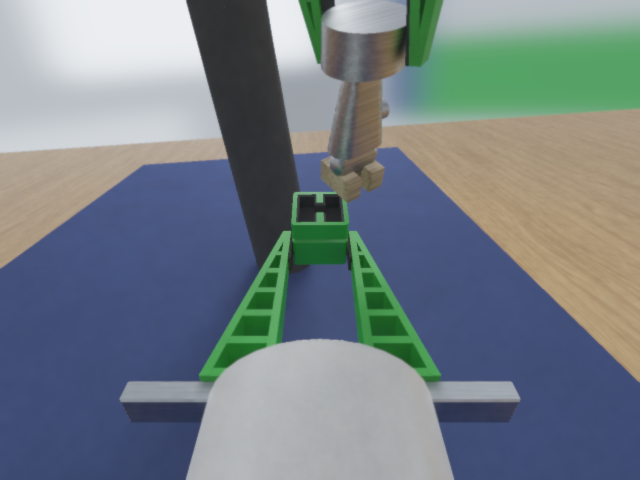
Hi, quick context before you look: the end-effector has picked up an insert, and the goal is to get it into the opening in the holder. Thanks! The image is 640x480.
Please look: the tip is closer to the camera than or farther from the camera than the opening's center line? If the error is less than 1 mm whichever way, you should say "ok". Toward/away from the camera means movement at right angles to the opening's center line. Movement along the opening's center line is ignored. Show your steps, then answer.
Tip at (350, 183), opening at (319, 207)
Gap along the axis ≈ 11.1 mm
Pushed straight in, it lands at (349, 205)
Its miss has a component of 2.6 px farther from the camera
Scale that way ≈ 1.44 px/mm
Offset = 2.6 / 1.44 = 1.8 mm
Answer: farther
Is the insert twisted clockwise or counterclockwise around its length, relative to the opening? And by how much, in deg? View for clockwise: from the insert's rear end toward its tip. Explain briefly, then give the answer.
Across its tip, its midline runs from (334, 191) to (366, 175)
Matched to the opening, that would run from (330, 183) to (371, 183)
So it's rolled about 35° counterclockwise
Answer: counterclockwise, 35°
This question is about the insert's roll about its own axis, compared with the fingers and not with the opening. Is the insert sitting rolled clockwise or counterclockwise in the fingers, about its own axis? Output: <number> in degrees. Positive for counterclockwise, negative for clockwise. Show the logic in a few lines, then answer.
Across its tip, its midline runs from (334, 191) to (366, 175)
Square in the fingers, that would run from (341, 195) to (359, 171)
So it's rolled about 26° clockwise
Answer: -26
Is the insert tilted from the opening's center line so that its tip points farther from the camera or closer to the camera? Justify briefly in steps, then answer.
Tip at (350, 183)
50 mm back along its center line: (364, 54)
If it were straight, that would be at (360, 46)
The difference has a component of 6.7 px closer to the camera
At about 0.95 px/mm, that's 6.7 / 0.95 = 7.1 mm
Its rear end leans asin(7.1 / 50) = 8° that way, so its tip points farther from the camera
Answer: farther
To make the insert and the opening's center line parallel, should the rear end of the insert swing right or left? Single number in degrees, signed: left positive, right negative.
1
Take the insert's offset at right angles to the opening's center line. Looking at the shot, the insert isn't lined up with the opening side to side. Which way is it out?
Right
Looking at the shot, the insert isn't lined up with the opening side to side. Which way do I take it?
Left
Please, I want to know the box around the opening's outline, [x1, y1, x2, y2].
[298, 195, 341, 220]
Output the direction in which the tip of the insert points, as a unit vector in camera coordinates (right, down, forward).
[-0.02, 0.64, 0.77]
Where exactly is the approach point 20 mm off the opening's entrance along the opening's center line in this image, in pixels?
(320, 165)
